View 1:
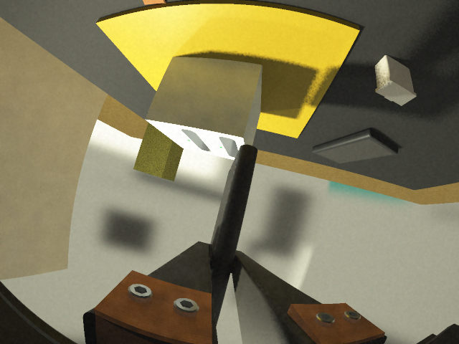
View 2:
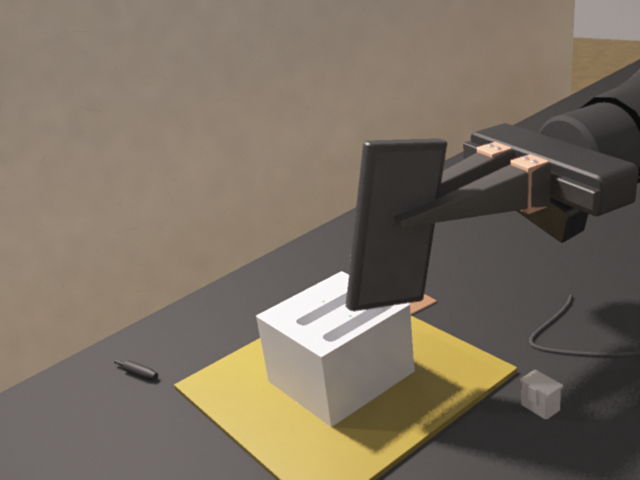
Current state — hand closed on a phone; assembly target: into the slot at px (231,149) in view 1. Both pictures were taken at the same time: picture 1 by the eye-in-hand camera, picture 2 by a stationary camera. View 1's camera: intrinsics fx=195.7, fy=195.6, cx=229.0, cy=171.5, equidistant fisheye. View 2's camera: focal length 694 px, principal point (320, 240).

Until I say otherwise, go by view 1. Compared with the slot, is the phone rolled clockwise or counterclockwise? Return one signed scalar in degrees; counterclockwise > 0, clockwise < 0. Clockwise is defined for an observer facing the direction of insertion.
-13
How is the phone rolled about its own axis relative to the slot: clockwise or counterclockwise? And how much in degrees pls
13 degrees clockwise
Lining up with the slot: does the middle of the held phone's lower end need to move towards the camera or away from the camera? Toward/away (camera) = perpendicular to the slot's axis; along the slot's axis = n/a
away
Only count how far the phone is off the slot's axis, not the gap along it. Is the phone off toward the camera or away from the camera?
toward the camera
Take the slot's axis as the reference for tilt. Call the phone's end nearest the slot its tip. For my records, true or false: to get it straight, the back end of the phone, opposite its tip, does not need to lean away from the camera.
False
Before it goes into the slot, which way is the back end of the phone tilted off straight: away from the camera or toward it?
The back end is tilted 13° toward the camera.
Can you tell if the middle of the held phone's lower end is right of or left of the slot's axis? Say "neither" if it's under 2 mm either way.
right
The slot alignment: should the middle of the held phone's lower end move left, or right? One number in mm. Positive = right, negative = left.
-9.3
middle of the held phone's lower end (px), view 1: (240, 162)
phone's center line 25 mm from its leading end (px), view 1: (232, 196)
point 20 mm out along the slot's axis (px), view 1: (224, 173)
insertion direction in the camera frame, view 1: [0.26, -0.96, 0.11]
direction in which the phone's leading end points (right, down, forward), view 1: [0.23, -0.91, 0.33]
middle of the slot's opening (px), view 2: (358, 320)
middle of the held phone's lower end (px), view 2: (385, 303)
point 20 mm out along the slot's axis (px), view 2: (355, 295)
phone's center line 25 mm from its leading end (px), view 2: (389, 269)
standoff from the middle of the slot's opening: 11.1 mm
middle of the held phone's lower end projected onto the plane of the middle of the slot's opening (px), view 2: (386, 317)
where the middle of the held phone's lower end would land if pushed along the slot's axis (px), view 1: (244, 147)
